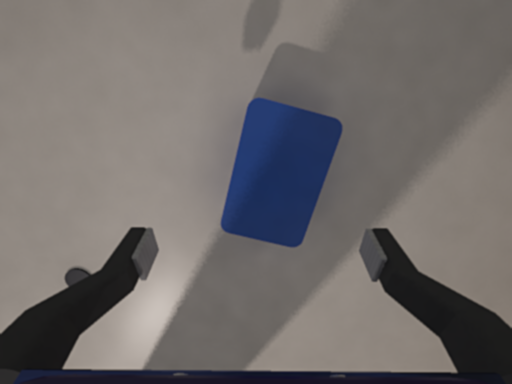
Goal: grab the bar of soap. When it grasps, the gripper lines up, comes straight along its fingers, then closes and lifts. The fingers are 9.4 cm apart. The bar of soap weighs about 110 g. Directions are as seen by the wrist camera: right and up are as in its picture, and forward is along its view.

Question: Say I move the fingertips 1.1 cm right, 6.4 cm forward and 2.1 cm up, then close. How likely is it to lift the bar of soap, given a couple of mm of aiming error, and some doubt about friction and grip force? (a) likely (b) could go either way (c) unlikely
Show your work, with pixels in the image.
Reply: Open fingertips: (206, 193) and (340, 193)
Their height above the table: 1.3 cm
Way in: clear.
The fingers overlap it by 1.6 cm from their tips.
Width at the pads: 6.3 cm
Once gripped, the pads press on it about 15° from head-on.
Weight: about 110 g
Center of mass: (276, 174)
The pads can hold that.
Answer: a
